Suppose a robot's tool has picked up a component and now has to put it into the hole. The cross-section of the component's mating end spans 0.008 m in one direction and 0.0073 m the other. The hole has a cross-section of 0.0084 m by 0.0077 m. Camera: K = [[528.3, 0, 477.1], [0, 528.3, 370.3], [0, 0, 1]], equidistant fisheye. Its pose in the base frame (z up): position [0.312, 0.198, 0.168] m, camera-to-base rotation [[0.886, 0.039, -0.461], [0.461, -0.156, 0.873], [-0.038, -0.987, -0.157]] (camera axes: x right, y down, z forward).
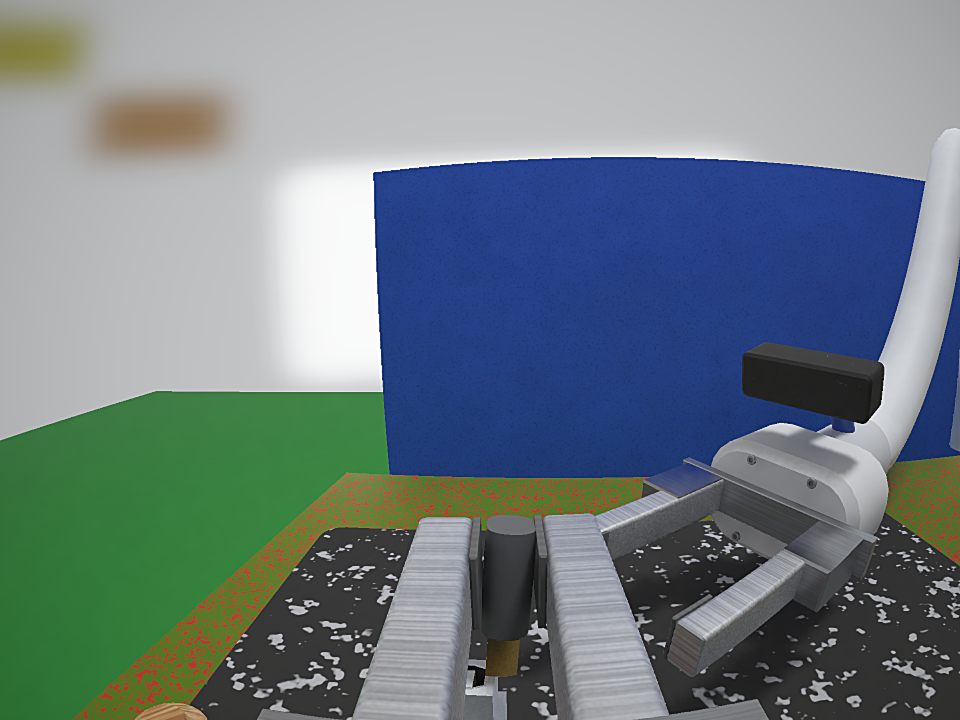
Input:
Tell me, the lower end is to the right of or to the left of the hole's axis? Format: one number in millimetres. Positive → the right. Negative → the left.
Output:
7.7

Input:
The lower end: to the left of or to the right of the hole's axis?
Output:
right

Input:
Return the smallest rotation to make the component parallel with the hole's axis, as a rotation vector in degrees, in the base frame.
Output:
[9, -1, 0]

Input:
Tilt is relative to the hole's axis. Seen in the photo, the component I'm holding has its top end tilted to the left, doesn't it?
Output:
No

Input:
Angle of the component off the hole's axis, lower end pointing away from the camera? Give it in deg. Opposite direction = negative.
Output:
-7

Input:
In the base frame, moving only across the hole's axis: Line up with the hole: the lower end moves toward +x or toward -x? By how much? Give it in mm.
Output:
6.6 mm -x

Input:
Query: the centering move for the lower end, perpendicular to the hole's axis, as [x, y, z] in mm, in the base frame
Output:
[-6.6, -4.0, 0.0]

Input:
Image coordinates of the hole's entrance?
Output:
x=468, y=676

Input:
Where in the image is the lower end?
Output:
x=501, y=668

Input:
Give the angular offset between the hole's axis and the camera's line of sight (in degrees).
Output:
48

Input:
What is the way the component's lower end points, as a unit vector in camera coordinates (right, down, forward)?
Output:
[-0.05, 1.00, 0.03]

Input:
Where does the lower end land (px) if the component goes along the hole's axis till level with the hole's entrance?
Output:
x=501, y=674
